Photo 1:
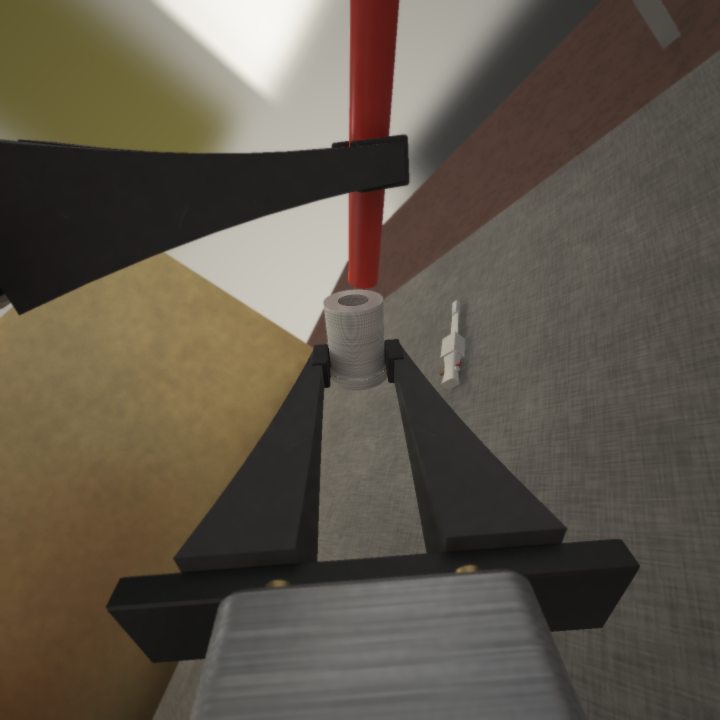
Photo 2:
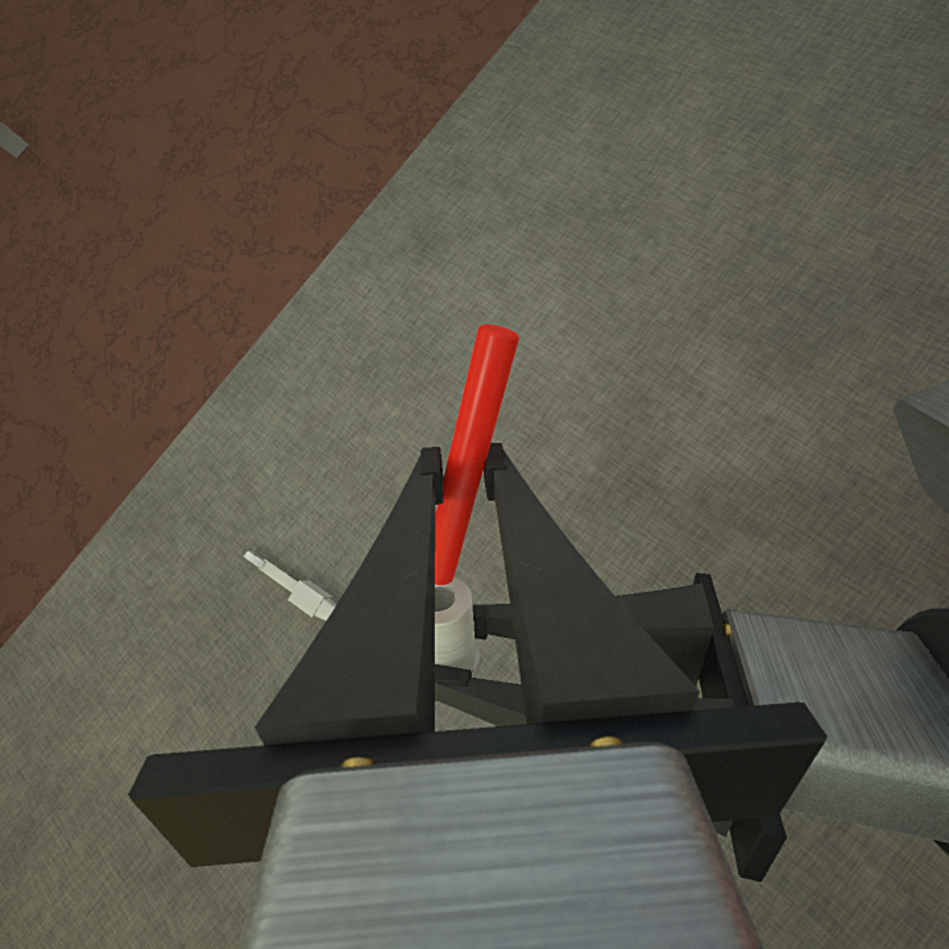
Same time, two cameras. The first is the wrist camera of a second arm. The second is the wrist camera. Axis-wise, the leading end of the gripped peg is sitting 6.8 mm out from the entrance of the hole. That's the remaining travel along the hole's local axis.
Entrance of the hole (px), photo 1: (353, 300)
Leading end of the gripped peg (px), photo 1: (363, 281)
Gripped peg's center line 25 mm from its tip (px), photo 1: (365, 219)
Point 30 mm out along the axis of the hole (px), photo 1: (347, 220)
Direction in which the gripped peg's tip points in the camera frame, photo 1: [-0.03, 0.70, 0.72]
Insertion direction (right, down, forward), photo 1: [0.06, 0.86, 0.51]
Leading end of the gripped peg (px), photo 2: (437, 575)
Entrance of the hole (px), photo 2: (438, 598)
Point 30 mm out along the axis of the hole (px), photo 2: (430, 530)
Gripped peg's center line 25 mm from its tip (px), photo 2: (452, 518)
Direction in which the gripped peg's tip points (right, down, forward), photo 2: [-0.23, 0.86, 0.47]
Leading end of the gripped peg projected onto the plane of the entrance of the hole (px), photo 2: (439, 589)
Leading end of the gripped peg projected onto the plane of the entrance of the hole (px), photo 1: (364, 298)
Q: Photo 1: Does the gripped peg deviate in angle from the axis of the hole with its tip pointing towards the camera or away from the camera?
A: Away
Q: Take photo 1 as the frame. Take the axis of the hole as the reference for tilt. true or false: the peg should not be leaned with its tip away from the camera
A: true
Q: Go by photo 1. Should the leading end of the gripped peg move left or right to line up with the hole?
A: Left
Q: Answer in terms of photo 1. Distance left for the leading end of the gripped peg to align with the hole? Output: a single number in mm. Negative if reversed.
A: 4.3
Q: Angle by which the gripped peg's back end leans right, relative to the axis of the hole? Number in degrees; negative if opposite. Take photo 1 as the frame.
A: 5
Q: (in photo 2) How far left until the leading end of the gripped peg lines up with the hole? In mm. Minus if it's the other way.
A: 0.6
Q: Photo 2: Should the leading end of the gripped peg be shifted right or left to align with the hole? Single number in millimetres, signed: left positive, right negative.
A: 0.6
